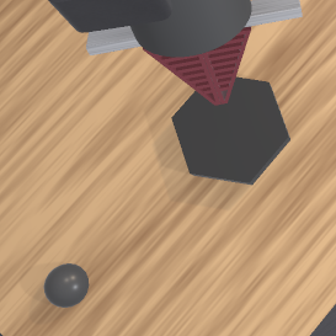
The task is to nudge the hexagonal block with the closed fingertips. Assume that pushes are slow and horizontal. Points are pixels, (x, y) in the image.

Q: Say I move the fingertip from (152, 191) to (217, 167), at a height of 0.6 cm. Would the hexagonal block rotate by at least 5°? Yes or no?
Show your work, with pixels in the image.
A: In the image, it goes mostly right.
The center of mass is at (231, 128).
The push's line passes below the center of mass.
Pushing right, below the center of mass, turns it counterclockwise.
Answer: Yes
